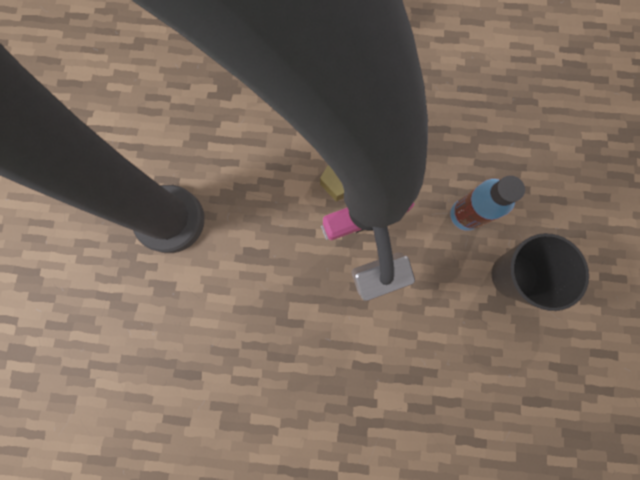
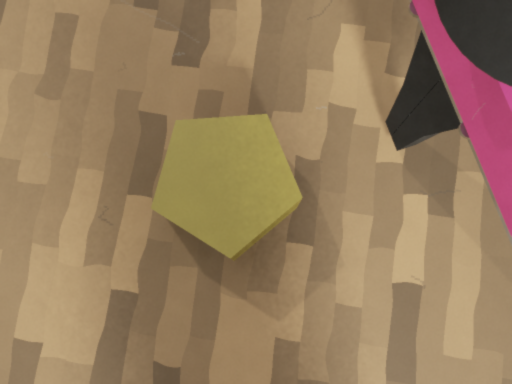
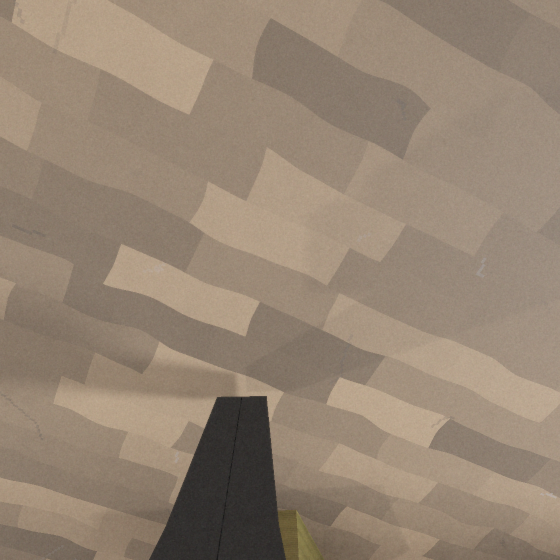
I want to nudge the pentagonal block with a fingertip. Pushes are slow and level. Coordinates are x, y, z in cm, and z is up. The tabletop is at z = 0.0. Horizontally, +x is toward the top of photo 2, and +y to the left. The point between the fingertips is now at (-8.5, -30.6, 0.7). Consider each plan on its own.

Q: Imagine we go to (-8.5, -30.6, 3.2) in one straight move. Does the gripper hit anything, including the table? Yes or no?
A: No

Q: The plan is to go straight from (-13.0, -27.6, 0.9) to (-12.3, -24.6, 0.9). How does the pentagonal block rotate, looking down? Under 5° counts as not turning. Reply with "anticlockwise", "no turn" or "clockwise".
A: clockwise

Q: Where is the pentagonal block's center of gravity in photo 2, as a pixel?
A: (227, 185)

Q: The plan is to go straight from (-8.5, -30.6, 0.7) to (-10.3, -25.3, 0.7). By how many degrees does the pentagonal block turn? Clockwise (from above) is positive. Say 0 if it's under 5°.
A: 0

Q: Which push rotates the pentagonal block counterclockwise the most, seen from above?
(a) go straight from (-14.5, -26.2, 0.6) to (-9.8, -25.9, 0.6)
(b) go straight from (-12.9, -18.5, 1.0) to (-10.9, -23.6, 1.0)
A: (a)

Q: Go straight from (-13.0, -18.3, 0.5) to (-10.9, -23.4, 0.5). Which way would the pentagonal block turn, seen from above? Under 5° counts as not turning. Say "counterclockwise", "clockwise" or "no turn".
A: no turn

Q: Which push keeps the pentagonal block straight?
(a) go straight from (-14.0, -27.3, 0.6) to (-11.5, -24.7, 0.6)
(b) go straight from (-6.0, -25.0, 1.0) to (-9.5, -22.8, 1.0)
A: (a)

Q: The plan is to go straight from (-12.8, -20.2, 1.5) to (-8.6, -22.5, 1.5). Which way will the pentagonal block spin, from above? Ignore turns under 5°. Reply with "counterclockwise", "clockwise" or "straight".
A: clockwise

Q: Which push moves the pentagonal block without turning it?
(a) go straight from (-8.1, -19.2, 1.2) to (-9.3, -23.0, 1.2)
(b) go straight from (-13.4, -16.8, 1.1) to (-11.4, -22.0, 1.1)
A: (b)

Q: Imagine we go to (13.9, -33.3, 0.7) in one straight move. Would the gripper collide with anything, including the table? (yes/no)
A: yes

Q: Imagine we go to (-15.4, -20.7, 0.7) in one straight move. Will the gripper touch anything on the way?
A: Yes.
